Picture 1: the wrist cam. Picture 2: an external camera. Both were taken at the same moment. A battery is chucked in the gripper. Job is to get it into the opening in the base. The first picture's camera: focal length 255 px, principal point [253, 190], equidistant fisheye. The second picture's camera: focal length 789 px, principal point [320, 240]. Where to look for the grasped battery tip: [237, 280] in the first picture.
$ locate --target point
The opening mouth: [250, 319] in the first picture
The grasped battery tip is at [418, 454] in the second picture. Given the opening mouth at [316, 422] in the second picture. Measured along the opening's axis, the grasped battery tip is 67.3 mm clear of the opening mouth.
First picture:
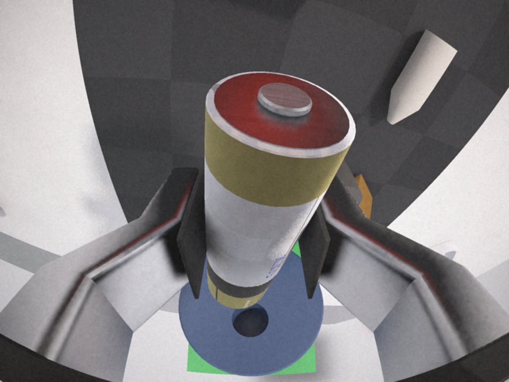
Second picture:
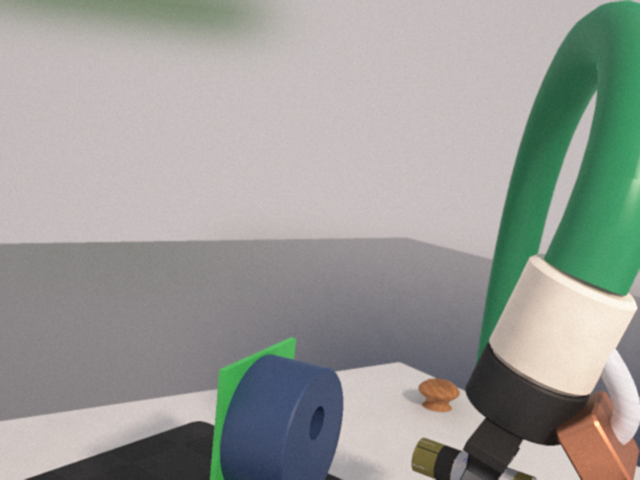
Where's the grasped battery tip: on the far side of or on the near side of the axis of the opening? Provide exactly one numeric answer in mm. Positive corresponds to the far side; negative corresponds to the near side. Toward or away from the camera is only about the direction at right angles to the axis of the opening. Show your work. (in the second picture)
Tip at [418, 454], opening at [316, 422]
Gap along the axis ≈ 67.3 mm
Pushed straight in, it lands at [319, 426]
Its miss has a component of 2.8 px to the far side
Scale that way ≈ 0.57 px/mm
Offset = 2.8 / 0.57 = 4.9 mm
=> 4.9
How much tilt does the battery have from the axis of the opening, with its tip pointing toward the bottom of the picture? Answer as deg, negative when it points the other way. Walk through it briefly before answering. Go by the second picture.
Tip at [418, 454]
20 mm back along its center line: [449, 465]
If it were straight, that would be at [450, 462]
The difference has a component of 2.7 px toward the bottom of the picture
At about 1.73 px/mm, that's 2.7 / 1.73 = 1.6 mm
Its back end leans asin(1.6 / 20) = 5° that way, so its tip points toward the top of the picture
=> -5
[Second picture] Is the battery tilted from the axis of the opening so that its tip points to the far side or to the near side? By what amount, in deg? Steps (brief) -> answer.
If it were straight, the battery would be seen about 76° from end-on
It's seen about 69° from end-on
Its back end leans 76 - 69 = 7° to the near side, so its tip points to the far side
=> far side, 7°
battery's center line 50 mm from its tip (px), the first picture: [260, 193]
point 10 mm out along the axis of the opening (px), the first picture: [250, 316]
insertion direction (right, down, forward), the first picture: [0.00, 0.62, 0.79]
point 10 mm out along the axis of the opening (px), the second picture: [331, 426]
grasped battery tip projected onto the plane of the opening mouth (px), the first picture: [243, 313]
